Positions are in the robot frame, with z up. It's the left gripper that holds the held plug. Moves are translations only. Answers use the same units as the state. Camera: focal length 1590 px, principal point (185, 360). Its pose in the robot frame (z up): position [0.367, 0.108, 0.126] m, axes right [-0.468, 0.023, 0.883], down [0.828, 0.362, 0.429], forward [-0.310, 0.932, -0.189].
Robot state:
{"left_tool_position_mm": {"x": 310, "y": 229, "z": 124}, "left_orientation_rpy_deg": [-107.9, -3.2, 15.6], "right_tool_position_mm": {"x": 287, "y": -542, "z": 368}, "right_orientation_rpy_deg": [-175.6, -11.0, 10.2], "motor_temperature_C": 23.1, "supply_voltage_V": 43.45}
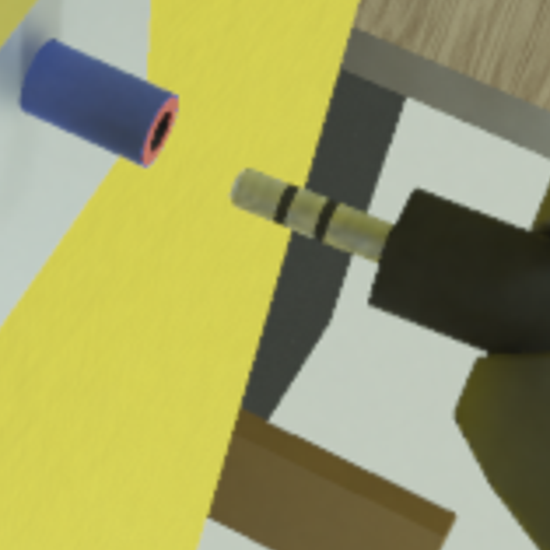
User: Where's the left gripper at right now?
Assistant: {"x": 310, "y": 229, "z": 124}

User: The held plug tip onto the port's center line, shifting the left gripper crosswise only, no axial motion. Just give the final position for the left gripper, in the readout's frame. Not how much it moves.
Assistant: {"x": 303, "y": 240, "z": 124}
